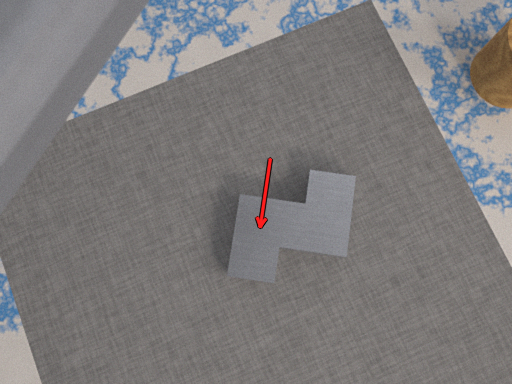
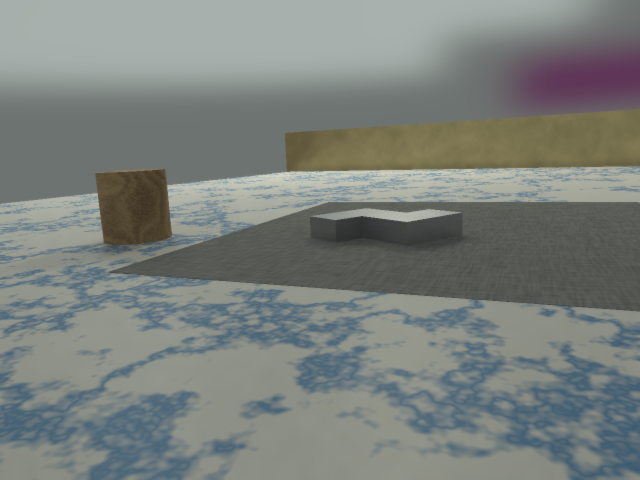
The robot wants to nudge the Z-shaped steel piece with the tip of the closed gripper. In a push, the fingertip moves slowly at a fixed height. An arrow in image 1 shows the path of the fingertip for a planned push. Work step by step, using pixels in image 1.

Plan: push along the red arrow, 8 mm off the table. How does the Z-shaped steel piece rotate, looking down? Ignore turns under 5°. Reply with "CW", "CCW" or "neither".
Center of mass: [291, 226]
Path: [270, 159] to [260, 226]
Looking along the push, its line passes 20 mm right of the center of mass.
Pushing on the right turns it counterclockwise.
Answer: CCW
